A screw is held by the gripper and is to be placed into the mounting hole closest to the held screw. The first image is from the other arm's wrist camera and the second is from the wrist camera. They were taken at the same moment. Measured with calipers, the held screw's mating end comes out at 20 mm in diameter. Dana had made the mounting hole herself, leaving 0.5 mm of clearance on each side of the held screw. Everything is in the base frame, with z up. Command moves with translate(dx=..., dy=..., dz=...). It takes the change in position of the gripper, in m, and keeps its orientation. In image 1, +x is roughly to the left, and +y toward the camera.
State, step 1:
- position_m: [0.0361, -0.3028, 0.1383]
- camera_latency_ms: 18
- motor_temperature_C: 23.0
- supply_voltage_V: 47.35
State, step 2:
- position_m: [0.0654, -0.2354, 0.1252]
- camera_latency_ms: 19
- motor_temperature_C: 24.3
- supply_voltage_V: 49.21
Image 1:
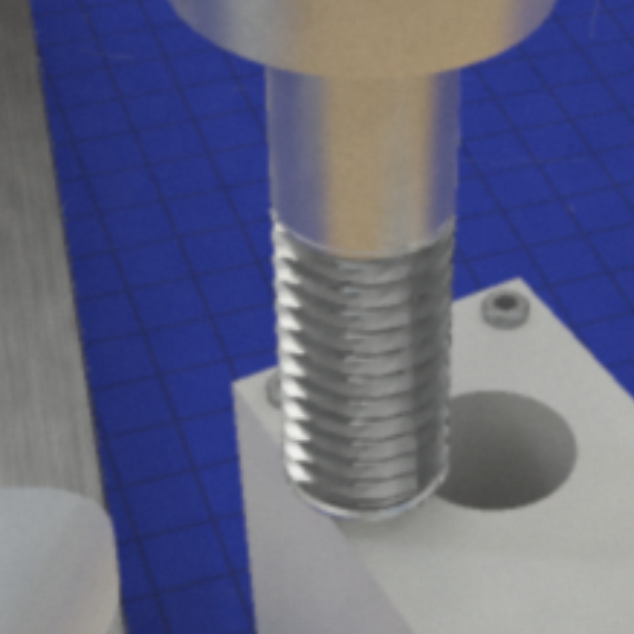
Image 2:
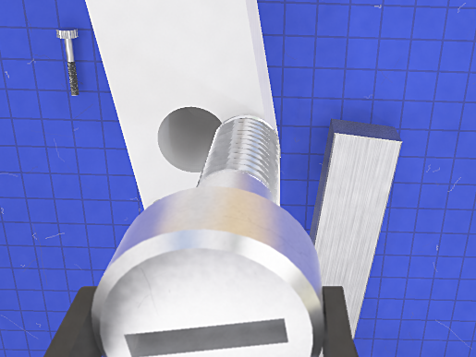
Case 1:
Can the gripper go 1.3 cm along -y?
translate(dx=0.0000, dy=-0.0130, dz=0.0000)
